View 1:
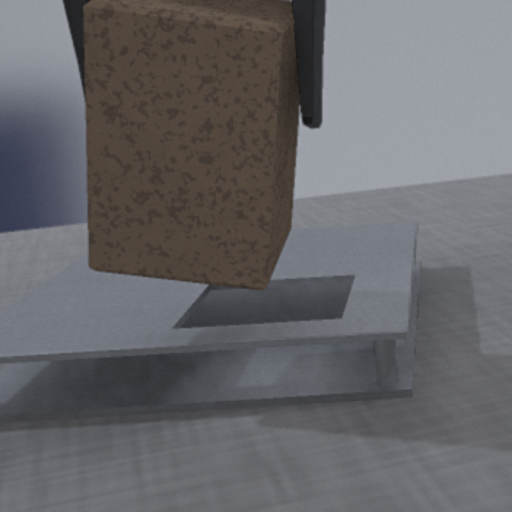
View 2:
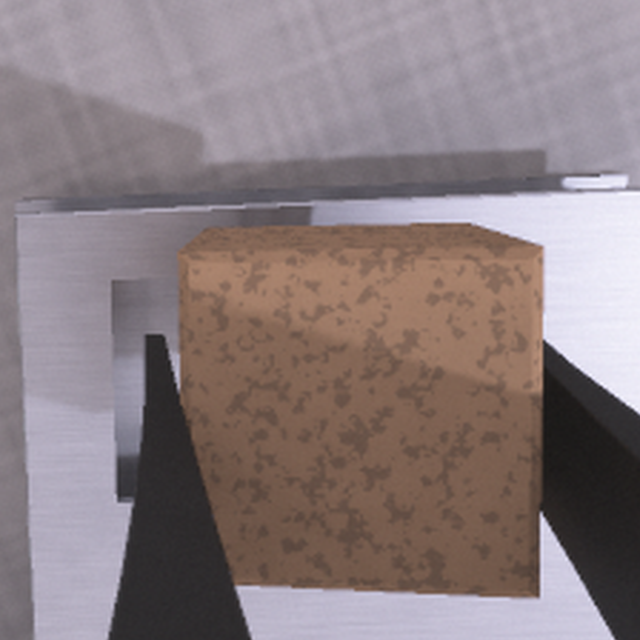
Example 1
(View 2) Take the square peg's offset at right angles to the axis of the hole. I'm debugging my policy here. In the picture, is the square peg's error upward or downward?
Upward
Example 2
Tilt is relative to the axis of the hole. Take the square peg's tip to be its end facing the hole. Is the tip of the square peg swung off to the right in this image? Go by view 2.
Yes.
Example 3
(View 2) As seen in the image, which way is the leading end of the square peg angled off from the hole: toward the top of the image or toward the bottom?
bottom
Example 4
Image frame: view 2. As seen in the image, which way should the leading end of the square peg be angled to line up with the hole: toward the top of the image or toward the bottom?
top
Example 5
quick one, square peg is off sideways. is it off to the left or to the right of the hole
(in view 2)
to the right
